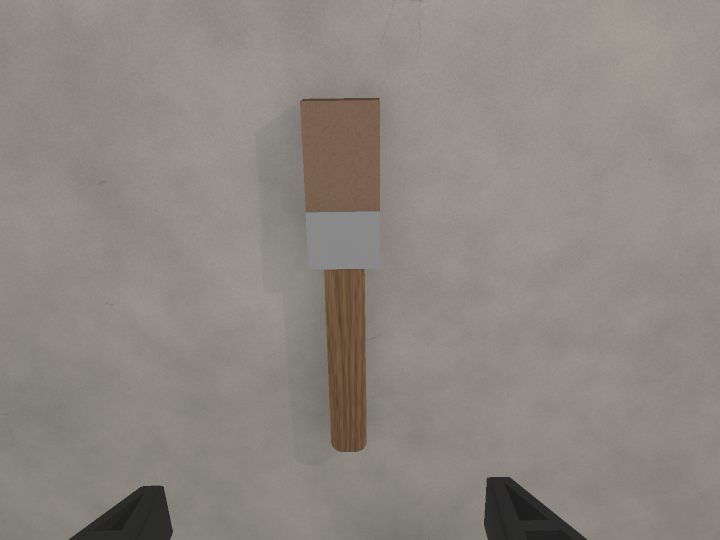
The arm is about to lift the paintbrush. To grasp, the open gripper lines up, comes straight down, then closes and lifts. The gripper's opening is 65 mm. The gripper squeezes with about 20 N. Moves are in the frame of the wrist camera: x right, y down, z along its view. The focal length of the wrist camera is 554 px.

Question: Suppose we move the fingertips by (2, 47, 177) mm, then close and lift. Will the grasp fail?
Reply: Yes.
